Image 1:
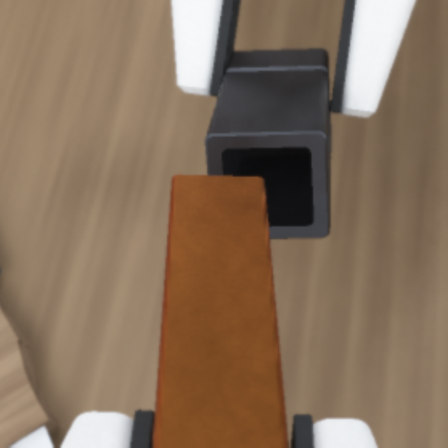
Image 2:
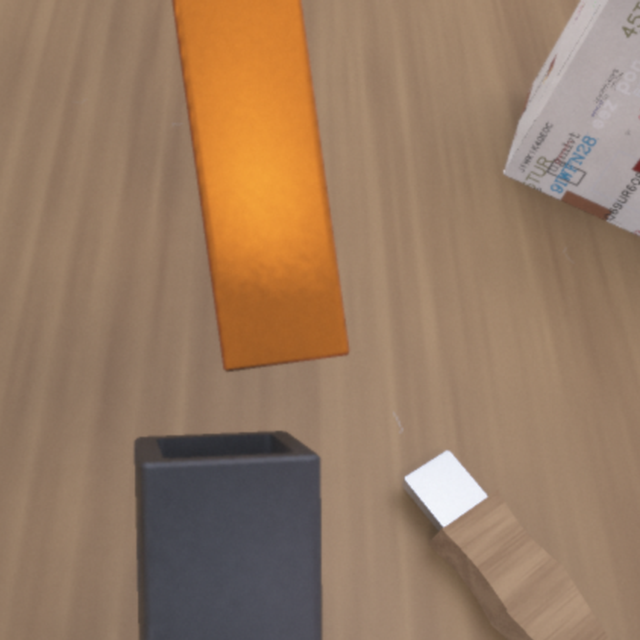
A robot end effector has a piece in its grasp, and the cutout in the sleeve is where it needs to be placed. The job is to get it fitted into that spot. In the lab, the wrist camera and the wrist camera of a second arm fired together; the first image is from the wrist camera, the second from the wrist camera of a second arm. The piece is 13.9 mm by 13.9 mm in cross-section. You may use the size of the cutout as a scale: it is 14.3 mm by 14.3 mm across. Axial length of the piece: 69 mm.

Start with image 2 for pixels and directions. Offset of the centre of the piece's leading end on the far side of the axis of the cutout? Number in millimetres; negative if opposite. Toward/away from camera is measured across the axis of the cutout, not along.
0

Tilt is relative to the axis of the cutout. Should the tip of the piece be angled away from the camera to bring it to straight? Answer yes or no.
yes

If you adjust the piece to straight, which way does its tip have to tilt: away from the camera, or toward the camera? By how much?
Away from the camera, 3 degrees

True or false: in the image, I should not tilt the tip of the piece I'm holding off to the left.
False

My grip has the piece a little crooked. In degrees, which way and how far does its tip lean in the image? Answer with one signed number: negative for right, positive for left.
-7°

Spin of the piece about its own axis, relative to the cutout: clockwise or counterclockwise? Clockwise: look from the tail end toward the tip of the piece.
Clockwise

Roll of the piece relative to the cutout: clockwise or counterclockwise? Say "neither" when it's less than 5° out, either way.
Clockwise

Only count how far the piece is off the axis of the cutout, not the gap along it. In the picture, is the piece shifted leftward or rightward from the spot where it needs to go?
It's shifted rightward.

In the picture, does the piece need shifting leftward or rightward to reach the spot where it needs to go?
It needs shifting leftward.

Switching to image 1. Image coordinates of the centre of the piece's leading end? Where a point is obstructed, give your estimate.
[216, 214]

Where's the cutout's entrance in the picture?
[268, 187]

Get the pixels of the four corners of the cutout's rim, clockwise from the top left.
[221, 148], [310, 146], [314, 225], [227, 227]

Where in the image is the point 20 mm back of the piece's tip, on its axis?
[216, 298]

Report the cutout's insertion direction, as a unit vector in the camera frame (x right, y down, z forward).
[0.03, -0.35, 0.94]

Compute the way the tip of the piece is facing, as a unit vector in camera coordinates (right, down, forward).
[-0.08, -0.42, 0.90]

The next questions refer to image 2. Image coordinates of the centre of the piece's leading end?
[284, 363]

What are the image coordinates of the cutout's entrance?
[221, 445]

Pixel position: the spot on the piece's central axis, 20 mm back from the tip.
[260, 190]

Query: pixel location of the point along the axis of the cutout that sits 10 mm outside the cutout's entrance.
[220, 358]

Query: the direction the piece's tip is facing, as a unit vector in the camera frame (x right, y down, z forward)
[0.14, 0.99, 0.02]

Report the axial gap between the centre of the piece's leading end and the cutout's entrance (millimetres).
9

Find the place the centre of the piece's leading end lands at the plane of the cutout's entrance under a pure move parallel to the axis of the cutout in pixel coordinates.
[285, 443]

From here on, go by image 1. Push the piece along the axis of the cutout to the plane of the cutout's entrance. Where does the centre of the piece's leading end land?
[223, 185]
